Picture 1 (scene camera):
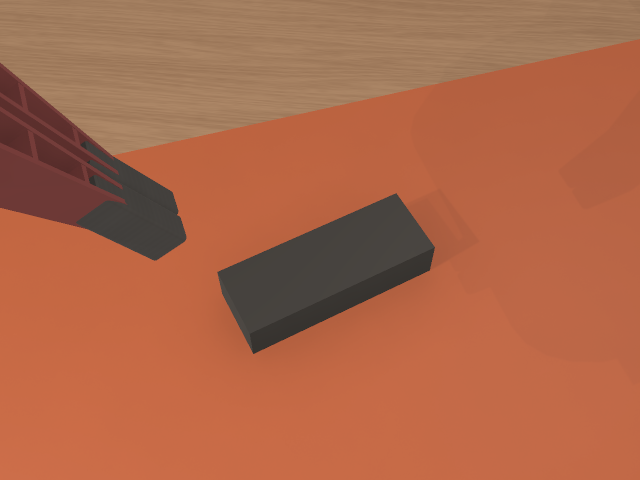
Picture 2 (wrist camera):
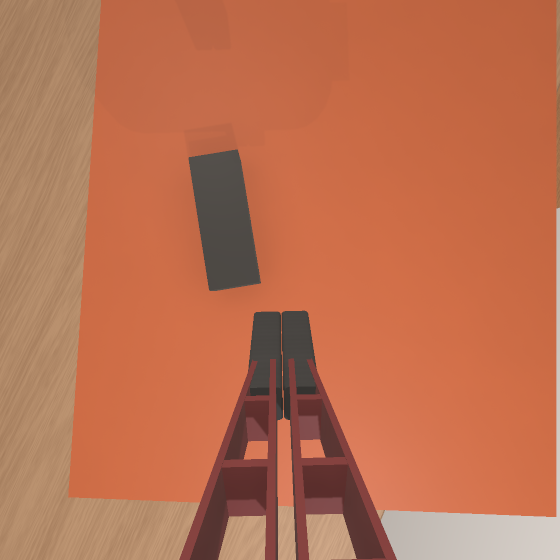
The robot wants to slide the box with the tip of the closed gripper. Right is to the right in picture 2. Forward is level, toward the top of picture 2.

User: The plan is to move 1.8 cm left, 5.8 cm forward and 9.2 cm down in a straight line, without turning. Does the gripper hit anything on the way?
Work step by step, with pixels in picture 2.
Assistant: Path of the gripper's tip: (281, 325) to (252, 222)
Height above the table: 14.1 cm to 4.9 cm
Nothing is in the way.
Answer: No.
